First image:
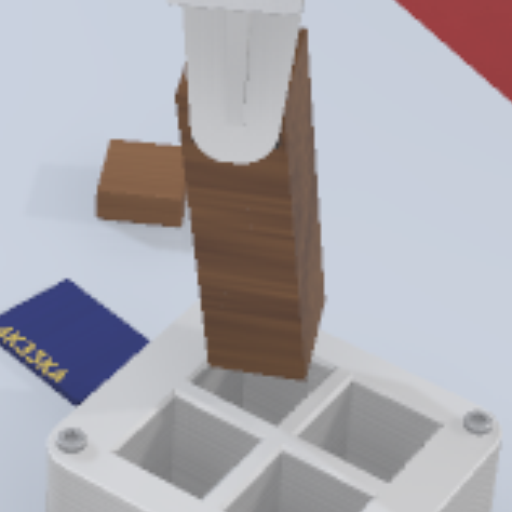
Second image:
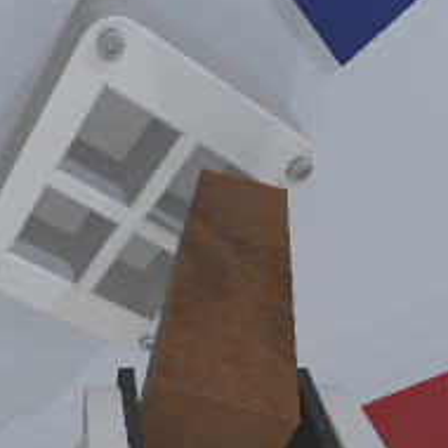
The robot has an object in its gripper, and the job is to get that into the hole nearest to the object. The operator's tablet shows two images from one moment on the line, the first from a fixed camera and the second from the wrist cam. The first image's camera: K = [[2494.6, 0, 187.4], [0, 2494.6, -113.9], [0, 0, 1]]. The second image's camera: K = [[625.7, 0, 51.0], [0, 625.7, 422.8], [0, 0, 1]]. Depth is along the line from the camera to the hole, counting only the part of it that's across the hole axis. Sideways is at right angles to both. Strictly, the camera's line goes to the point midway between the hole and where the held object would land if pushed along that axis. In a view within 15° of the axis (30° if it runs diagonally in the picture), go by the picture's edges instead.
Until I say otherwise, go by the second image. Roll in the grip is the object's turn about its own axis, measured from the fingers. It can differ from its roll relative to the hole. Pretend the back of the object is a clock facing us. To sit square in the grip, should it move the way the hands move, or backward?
It should move backward, 8.8°.
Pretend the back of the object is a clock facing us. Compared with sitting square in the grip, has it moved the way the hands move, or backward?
It has moved the way the hands move, 8.8°.
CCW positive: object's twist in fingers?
-8.8°
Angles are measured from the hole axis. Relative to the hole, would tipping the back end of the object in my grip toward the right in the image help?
Yes
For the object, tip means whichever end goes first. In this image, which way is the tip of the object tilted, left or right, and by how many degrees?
Right, 10.3 degrees
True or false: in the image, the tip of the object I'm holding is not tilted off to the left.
True
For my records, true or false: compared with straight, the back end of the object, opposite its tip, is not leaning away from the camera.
True
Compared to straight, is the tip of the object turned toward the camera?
No
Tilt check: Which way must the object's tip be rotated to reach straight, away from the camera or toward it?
The tip must be rotated 11.7° toward the camera.
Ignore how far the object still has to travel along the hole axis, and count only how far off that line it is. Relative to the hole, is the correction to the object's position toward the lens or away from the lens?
Toward the lens
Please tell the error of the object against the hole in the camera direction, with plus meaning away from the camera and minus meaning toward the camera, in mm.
+2.6 mm
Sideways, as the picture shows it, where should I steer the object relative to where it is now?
Further left
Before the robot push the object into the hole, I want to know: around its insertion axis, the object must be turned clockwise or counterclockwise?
Clockwise
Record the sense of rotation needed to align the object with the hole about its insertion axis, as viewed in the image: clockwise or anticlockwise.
clockwise
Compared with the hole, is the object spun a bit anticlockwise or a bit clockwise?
anticlockwise
